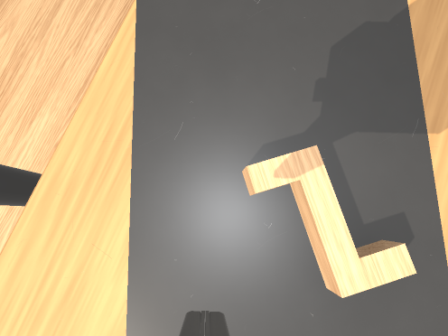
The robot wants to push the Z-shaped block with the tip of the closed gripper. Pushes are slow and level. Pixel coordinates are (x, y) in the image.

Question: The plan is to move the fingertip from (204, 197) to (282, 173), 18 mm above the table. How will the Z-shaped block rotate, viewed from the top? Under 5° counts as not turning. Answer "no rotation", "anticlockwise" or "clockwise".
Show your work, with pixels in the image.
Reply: In the image, it goes mostly right.
The center of mass is at (321, 217).
The push's line passes above the center of mass.
Pushing right, above the center of mass, turns it clockwise.
Answer: clockwise
